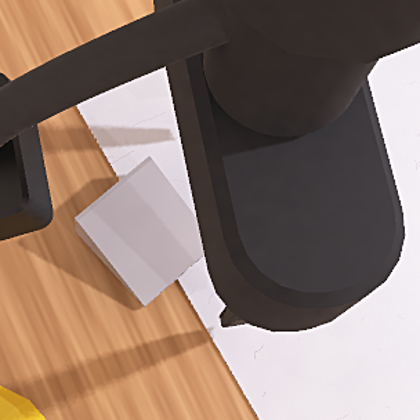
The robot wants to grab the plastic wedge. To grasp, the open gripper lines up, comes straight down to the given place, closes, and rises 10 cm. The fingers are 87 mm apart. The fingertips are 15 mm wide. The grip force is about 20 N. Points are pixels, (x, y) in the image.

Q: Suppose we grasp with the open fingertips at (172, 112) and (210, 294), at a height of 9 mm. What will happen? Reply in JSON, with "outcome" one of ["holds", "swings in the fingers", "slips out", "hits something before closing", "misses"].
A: {"outcome": "slips out"}
